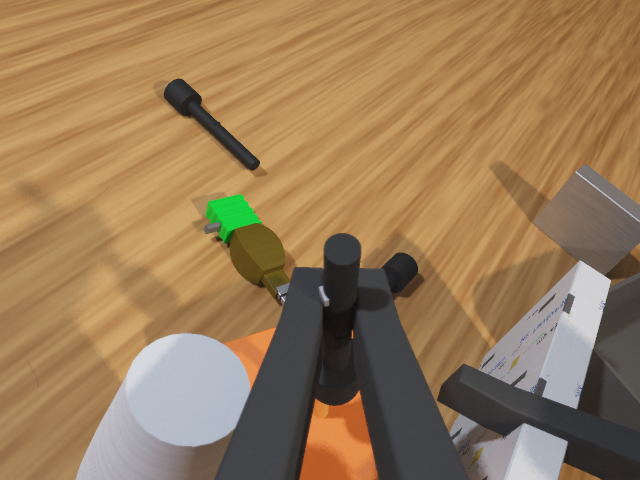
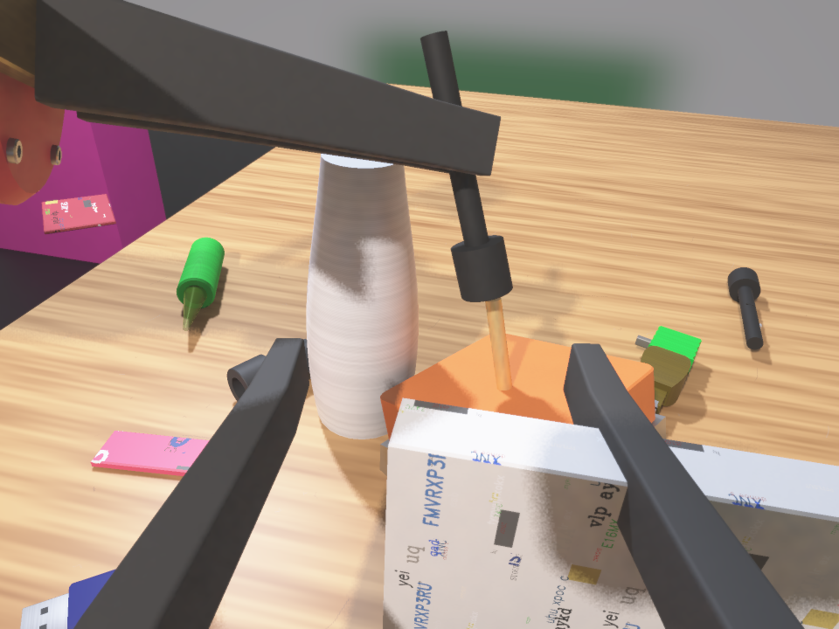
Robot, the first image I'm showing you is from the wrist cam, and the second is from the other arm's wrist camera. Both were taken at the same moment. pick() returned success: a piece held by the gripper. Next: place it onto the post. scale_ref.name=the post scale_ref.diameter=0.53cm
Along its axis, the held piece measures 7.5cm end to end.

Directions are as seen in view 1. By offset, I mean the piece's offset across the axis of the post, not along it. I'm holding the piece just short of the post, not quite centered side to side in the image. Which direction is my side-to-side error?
Rightward.

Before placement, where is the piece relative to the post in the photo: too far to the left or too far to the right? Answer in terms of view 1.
It's too far to the right.

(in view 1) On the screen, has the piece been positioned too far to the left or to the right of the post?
It has been positioned too far to the right.

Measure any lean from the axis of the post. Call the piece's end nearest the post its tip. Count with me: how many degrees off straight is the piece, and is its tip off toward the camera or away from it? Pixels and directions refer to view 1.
4 degrees, away from the camera.

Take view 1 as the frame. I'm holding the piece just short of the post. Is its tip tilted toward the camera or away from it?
Away from the camera.

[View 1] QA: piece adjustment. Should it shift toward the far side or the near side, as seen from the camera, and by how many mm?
Far side, 3.0 mm

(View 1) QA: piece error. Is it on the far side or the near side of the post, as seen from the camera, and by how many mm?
Near side, 3.0 mm
